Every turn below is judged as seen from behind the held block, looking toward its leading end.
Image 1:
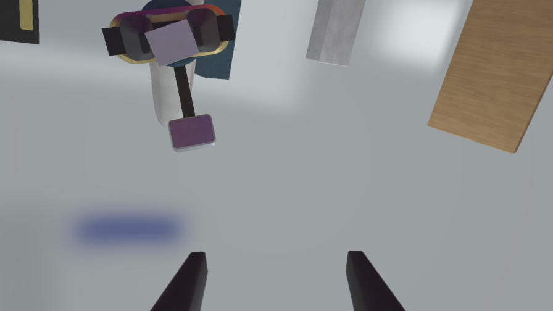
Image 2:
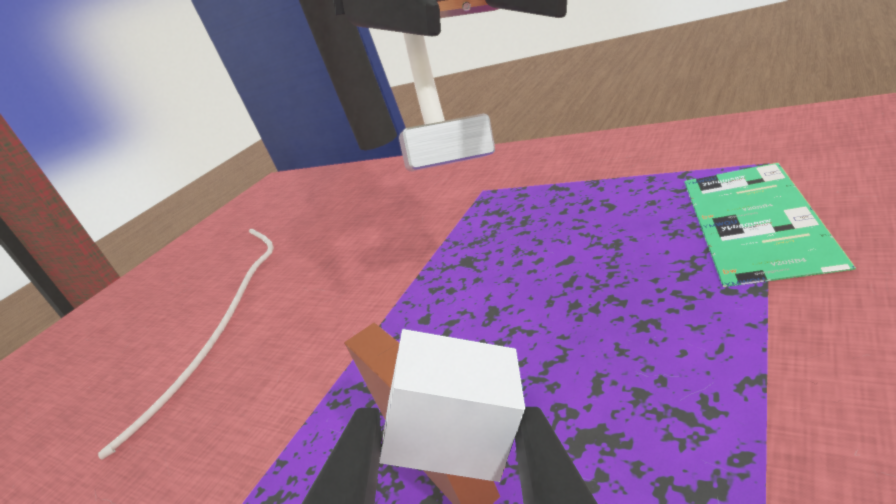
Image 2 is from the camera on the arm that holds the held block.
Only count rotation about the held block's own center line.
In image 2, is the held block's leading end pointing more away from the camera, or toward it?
away
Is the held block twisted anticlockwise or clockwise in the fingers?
clockwise
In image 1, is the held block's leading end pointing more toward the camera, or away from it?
toward
